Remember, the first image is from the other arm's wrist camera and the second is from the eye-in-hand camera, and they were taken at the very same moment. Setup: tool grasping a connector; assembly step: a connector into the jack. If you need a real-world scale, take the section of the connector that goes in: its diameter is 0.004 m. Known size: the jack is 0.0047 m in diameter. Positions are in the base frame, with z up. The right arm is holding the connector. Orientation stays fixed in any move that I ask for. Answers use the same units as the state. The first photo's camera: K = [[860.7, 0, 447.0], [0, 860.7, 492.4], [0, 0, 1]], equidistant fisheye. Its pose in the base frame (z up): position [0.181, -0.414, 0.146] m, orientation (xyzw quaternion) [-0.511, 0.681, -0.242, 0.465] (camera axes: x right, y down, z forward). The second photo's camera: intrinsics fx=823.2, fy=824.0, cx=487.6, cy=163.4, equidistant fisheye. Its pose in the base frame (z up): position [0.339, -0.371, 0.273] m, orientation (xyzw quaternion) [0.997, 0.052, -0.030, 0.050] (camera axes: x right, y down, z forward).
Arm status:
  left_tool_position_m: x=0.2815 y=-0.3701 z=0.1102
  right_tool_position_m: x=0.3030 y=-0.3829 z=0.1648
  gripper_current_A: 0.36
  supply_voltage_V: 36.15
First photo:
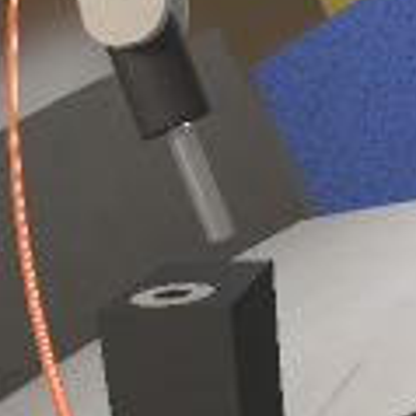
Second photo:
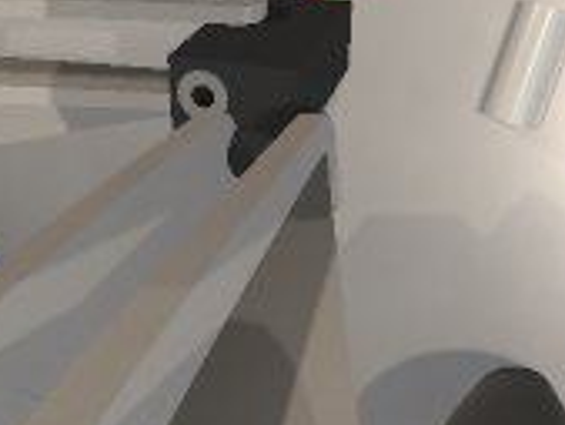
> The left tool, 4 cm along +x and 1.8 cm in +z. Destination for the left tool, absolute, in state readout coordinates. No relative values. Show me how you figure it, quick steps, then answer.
Now at x=0.2815 y=-0.3701 z=0.1102
Move by x=0.0400 y=0.0000 z=0.0180
x: 0.2815 + 0.0400 = 0.3215
y: -0.3701 + 0.0000 = -0.3701
z: 0.1102 + 0.0180 = 0.1282
Answer: x=0.3215 y=-0.3701 z=0.1282
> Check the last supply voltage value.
36.15 V
